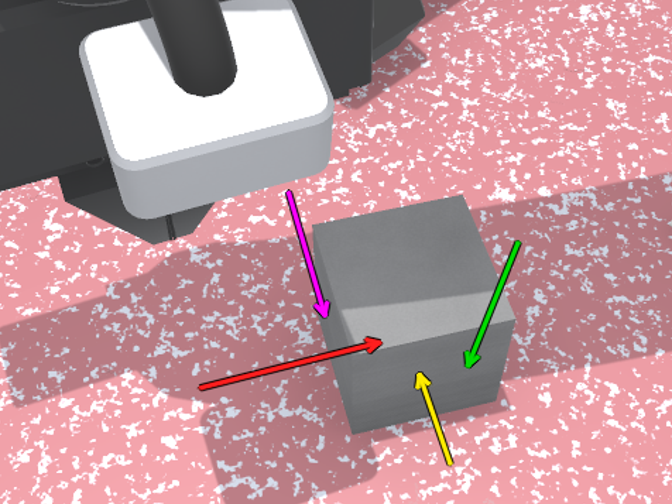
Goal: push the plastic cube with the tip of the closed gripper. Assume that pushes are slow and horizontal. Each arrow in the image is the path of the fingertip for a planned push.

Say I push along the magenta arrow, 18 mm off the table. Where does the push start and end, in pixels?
From (288, 192) to (324, 315)

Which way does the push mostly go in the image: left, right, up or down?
down

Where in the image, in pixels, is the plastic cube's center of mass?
(407, 315)

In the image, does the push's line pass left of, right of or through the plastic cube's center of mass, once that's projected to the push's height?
Left of it

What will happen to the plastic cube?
It slides, and turns counterclockwise by about 15° (seen from above).
